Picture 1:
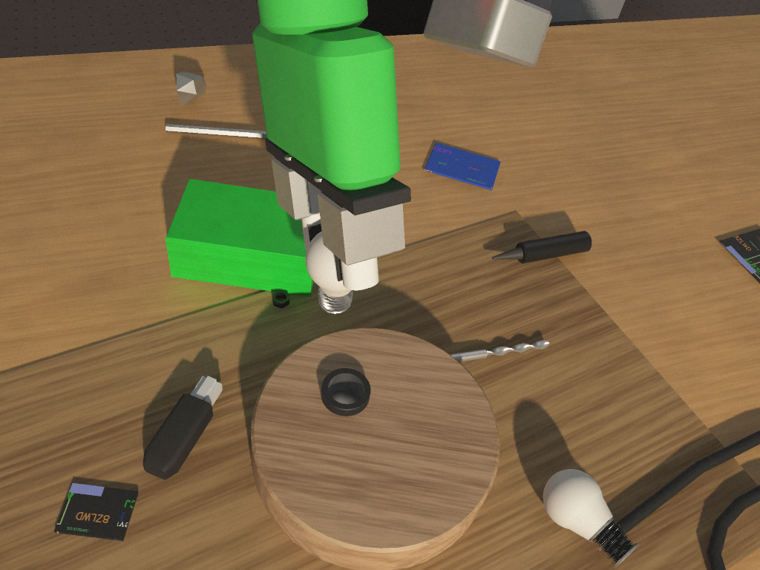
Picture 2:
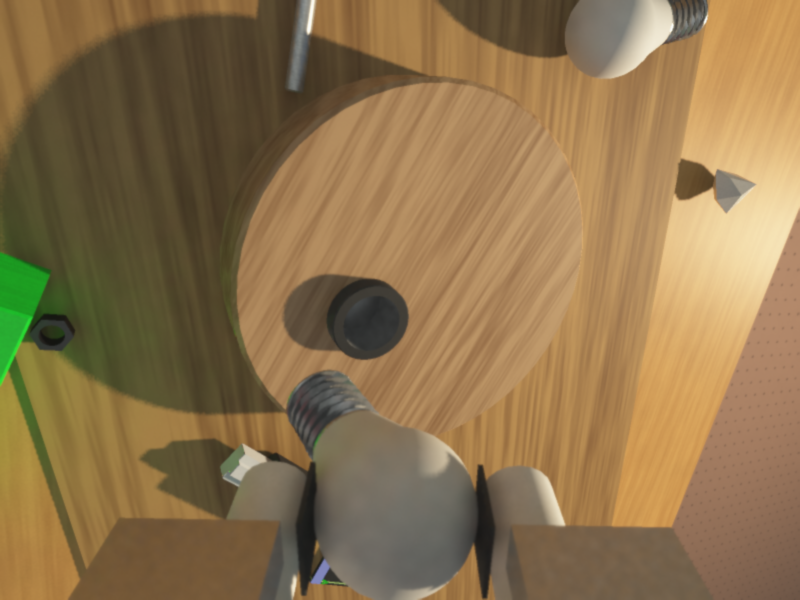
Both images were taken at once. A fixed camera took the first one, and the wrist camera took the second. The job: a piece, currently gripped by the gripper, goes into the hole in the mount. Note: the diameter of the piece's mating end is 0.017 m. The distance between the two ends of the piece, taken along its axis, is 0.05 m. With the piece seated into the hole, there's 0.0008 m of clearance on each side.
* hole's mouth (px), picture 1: (346, 388)
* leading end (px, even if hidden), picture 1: (335, 300)
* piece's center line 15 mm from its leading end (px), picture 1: (336, 283)
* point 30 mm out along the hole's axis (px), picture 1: (351, 354)
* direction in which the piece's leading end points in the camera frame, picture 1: [-0.09, 0.53, 0.84]
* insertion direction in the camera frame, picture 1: [-0.12, 0.65, 0.75]
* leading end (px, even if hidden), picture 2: (319, 399)
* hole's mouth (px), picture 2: (372, 323)
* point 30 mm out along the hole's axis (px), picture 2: (412, 369)
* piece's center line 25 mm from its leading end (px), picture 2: (369, 471)
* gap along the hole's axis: 38.8 mm
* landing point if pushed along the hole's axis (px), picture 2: (282, 329)
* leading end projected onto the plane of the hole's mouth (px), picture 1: (329, 345)
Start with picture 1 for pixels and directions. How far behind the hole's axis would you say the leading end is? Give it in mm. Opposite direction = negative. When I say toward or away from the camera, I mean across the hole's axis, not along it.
25.2
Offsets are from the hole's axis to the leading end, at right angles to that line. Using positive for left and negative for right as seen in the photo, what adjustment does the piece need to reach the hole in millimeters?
-11.7 mm
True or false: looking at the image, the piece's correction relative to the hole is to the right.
True
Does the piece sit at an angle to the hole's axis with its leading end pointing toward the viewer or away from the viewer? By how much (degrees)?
8° away
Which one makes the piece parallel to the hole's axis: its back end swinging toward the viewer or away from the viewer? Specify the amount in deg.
8° away
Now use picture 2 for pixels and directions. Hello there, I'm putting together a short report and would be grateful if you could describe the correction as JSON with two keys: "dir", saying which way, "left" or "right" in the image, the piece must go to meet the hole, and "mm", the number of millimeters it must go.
{"dir": "right", "mm": 27.6}
